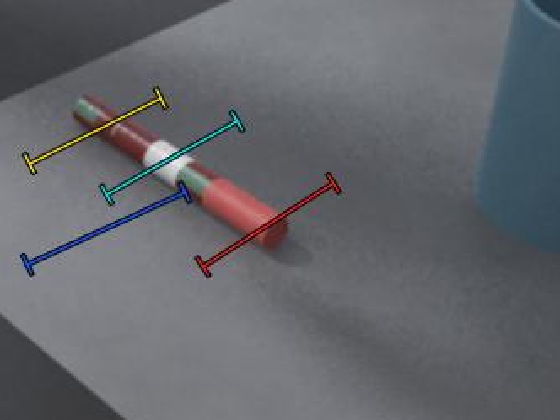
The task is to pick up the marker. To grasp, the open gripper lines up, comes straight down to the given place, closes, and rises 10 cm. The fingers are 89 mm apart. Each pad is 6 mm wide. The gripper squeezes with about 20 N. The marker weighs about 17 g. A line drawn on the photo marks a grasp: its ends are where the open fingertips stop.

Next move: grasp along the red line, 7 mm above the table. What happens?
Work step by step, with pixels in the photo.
Open fingertips: [203, 266] and [333, 183]
Way in: clear.
The fingers overlap it by 9 mm from their tips.
Width at the pads: 15 mm
Once gripped, the pads press on it head-on.
Weight: about 17 g
Center of mass: [173, 166], 62 mm horizontally from the middle of where it's gripped
The pads can hold that.
Answer: It's held firmly, and lifts cleanly.
